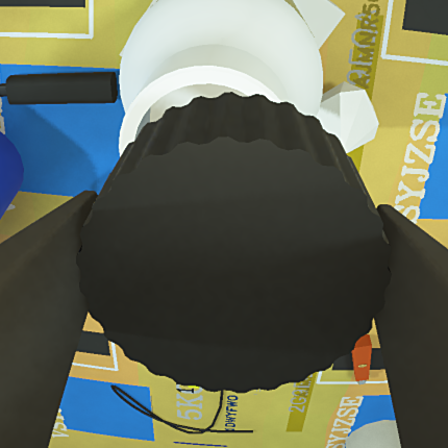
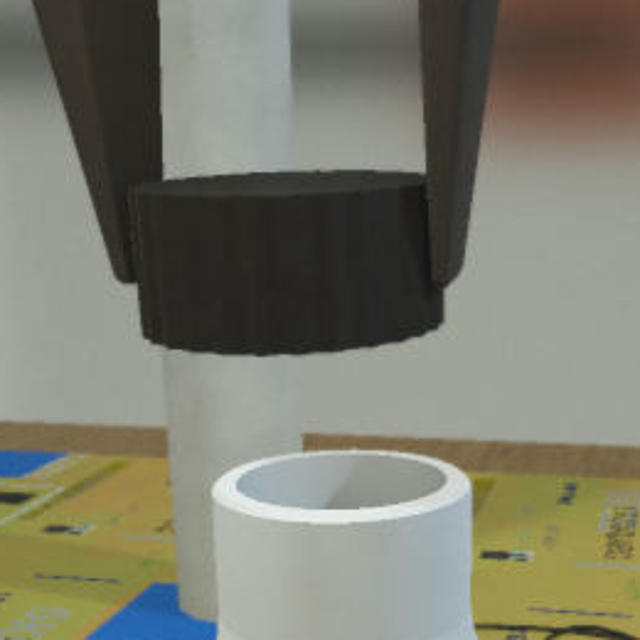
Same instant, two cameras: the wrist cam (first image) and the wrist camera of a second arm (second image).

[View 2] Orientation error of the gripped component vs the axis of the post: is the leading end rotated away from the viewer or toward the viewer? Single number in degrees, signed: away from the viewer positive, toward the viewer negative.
3
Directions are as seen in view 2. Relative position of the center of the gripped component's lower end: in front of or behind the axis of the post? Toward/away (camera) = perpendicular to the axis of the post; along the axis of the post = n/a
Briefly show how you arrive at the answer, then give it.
View 2: leading end at [294, 323], post at [341, 479]
View 1: leading end at [235, 216], post at [207, 155]
Let g be the gap along the axis, d the offset away from view 2's camera, and s the offset to the right in view 2
s ≈ -6.1 mm
In view 2 it looks 22.3 mm out along the axis: 0.96 g + 0.26 d = 22.3
In view 1 it looks 9.2 mm out along the axis: 0.43 g + 0.82 d + 0.37 s = 9.2
Solving: g = 22.7 mm, d = 2.1 mm
=> behind
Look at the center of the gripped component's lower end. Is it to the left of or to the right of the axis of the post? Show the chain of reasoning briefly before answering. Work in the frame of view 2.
Leading end at [294, 323], post at [341, 479]
Gap along the axis ≈ 22.6 mm
Pushed straight on, it lands at [300, 477]
Its miss has a component of 41.3 px to the left
Scale that way ≈ 6.83 px/mm
Offset = 41.3 / 6.83 = 6.0 mm
=> left
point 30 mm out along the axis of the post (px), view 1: [193, 237]
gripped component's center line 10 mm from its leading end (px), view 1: [234, 249]
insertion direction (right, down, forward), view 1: [0.00, -0.39, 0.92]
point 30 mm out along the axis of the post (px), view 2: [336, 272]
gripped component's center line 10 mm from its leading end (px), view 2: [290, 253]
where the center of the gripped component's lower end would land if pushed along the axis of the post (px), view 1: [238, 158]
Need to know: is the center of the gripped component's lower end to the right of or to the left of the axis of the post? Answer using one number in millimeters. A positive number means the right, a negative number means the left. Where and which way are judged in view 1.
6.4
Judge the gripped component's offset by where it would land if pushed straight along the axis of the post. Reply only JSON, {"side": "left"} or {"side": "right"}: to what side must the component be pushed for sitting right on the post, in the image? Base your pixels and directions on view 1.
{"side": "left"}
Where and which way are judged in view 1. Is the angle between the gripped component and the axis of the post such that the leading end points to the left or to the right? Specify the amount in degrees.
0°
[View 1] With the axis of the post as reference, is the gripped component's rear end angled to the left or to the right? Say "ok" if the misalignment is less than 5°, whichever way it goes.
ok
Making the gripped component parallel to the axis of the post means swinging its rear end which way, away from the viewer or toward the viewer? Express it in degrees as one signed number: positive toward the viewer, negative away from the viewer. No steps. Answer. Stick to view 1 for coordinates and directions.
-3
